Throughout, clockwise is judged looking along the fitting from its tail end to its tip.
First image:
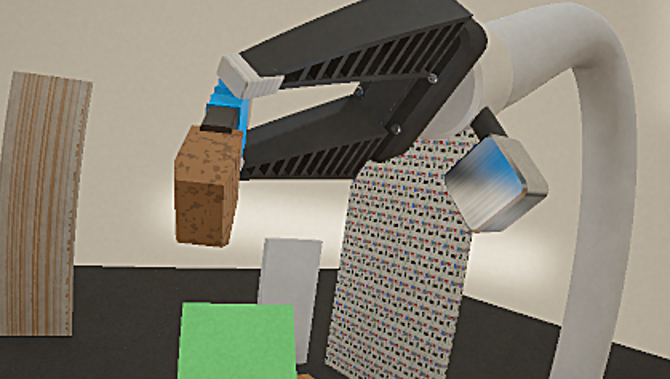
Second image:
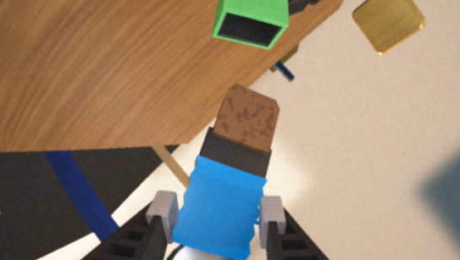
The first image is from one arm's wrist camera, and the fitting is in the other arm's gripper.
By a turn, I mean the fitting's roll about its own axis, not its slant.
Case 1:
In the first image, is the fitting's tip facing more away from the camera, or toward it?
toward
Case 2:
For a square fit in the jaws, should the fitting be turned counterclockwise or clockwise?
counterclockwise
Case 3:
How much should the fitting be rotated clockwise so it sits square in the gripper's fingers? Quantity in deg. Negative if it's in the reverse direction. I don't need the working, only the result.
-16
